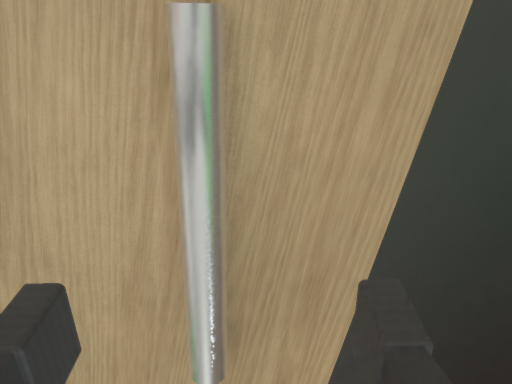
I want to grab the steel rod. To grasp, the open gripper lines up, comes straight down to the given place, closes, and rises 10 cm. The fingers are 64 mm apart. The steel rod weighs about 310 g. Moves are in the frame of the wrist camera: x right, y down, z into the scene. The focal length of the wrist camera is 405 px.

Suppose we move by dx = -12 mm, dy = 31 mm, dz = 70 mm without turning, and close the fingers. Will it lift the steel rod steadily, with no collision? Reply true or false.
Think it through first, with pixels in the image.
Open fingertips: [122, 340] and [282, 338]
Their height above the table: 25 mm
Way in: clear.
Between the pads: nothing. They close 7 mm short of it.
Answer: false

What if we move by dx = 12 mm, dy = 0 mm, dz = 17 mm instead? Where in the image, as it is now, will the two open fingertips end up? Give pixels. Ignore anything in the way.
[148, 298] and [383, 295]

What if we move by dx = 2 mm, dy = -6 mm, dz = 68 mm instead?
[157, 249] and [318, 248]
